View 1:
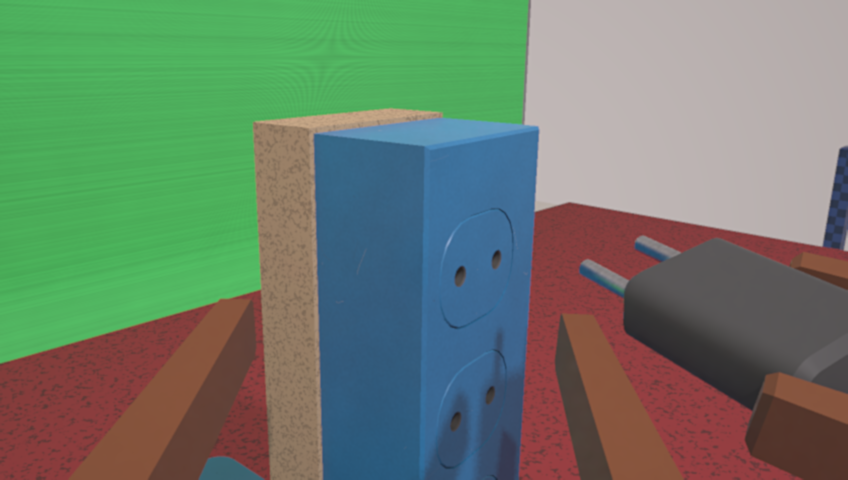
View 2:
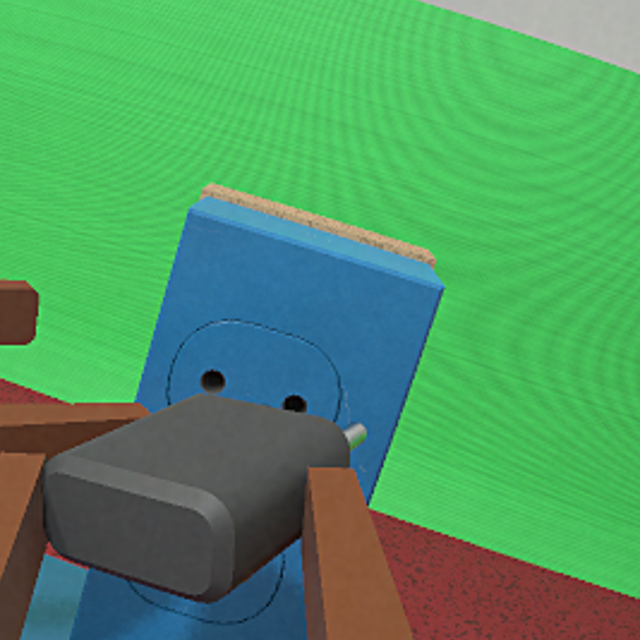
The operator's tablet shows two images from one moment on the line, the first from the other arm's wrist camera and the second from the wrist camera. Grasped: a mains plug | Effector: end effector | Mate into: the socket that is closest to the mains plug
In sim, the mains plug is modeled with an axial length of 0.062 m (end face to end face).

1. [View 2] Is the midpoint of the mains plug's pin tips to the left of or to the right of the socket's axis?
right
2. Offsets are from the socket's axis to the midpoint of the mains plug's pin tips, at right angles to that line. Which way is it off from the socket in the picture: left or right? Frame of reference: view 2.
Right
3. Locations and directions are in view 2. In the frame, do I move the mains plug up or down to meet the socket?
down
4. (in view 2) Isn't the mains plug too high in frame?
Yes
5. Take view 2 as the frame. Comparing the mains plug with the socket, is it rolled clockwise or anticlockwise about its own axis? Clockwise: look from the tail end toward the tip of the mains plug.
anticlockwise
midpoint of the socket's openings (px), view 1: [479, 267]
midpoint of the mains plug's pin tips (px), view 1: [612, 254]
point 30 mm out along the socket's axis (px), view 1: [582, 290]
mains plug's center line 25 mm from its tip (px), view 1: [691, 294]
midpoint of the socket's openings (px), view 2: [253, 394]
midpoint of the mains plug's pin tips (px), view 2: [311, 422]
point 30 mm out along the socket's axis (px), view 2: [243, 434]
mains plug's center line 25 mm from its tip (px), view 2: [248, 459]
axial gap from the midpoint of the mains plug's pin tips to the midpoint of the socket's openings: 32.5 mm
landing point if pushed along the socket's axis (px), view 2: [313, 380]
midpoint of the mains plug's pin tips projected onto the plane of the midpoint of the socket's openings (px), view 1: [501, 234]
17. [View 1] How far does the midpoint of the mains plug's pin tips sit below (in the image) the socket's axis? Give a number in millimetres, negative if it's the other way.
-10.4
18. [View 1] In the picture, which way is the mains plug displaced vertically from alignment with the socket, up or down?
Up
